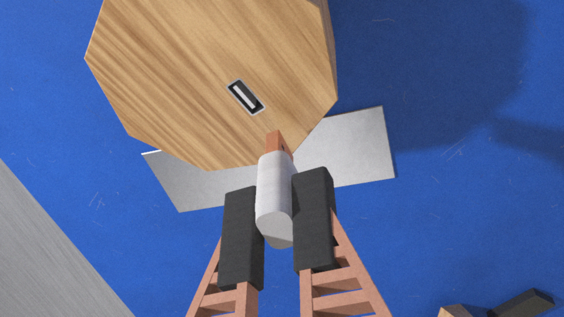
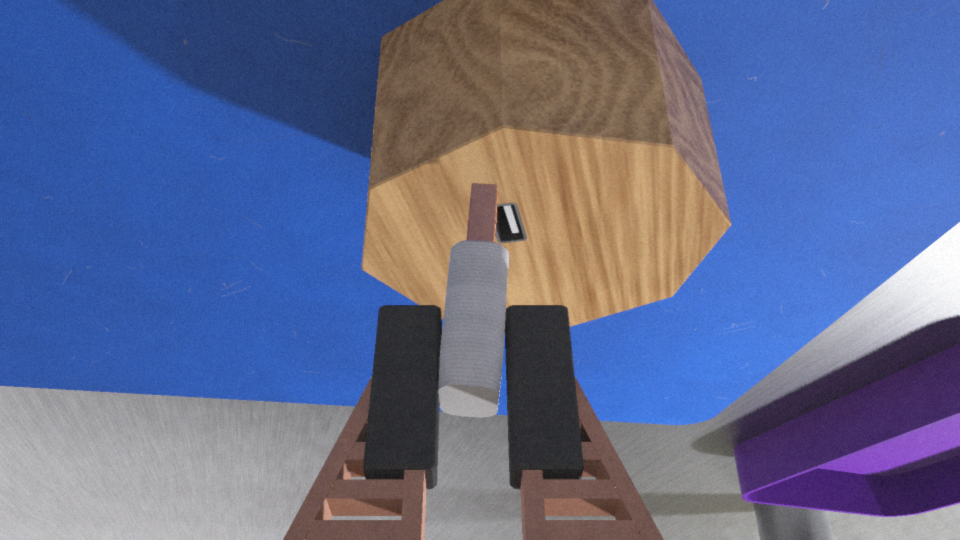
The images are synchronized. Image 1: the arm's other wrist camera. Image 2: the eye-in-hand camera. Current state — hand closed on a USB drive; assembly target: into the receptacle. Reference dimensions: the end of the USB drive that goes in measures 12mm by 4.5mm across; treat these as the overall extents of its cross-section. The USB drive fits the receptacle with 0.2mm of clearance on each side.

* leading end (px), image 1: (279, 145)
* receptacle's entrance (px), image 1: (246, 97)
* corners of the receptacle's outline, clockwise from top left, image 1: (227, 87), (239, 79), (264, 107), (252, 114)
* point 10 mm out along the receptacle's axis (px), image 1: (241, 115)
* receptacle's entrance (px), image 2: (507, 223)
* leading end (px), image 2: (484, 203)
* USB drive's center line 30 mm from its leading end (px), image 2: (471, 361)
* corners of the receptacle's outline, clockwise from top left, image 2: (488, 207), (513, 204), (524, 238), (500, 241)
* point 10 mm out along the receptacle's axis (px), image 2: (508, 266)
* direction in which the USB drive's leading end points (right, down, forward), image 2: [0.07, -0.87, 0.49]
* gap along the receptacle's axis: 7 mm
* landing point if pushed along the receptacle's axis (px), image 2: (484, 171)
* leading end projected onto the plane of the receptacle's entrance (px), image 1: (281, 132)
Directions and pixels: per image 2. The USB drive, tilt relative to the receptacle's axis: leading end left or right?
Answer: right
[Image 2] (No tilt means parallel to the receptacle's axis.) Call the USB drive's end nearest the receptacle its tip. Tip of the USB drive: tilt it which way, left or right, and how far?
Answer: 4° to the left
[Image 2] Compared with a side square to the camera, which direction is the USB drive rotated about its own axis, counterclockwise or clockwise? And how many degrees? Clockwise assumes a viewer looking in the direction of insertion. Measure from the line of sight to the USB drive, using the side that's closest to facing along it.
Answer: counterclockwise, 2°
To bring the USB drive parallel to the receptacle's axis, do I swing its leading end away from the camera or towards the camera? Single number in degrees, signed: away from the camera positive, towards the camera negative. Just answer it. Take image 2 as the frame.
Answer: 1
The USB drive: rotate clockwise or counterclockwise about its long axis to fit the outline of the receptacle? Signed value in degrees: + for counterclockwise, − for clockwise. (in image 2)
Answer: 13
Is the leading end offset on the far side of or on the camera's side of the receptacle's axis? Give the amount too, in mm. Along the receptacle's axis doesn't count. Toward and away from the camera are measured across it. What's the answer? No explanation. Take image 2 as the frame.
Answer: camera's side, 17 mm
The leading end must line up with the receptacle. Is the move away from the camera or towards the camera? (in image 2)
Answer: away
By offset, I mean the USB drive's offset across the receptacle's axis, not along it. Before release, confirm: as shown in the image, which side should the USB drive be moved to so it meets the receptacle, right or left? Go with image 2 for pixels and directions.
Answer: Right
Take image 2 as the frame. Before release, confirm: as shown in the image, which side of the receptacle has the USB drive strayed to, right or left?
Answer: Left
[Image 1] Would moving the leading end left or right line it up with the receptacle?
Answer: left
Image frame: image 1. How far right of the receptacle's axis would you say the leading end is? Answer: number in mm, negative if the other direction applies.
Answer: 13
